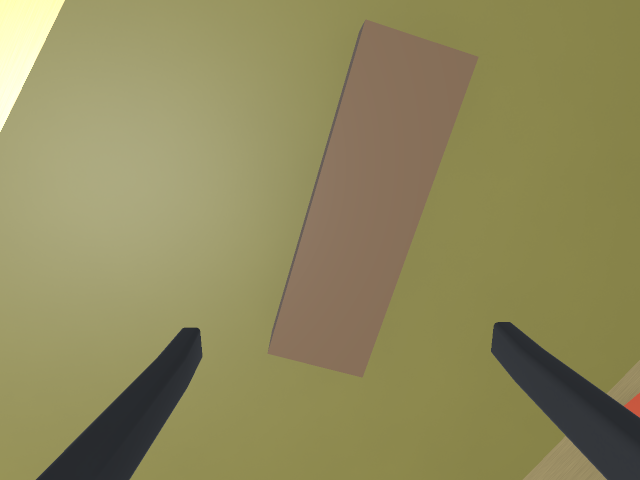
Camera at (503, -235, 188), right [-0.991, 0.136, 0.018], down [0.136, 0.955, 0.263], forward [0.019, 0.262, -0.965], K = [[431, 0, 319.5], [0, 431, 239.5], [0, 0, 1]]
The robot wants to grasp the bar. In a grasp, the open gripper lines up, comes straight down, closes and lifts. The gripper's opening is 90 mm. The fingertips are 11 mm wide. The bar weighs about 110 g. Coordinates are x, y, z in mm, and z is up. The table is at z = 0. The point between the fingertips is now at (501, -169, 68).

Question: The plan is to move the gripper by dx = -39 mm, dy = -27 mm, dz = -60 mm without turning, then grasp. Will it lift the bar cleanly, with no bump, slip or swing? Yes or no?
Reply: No

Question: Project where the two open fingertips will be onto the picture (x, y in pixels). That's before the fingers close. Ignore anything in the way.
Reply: (313, 205) and (524, 202)
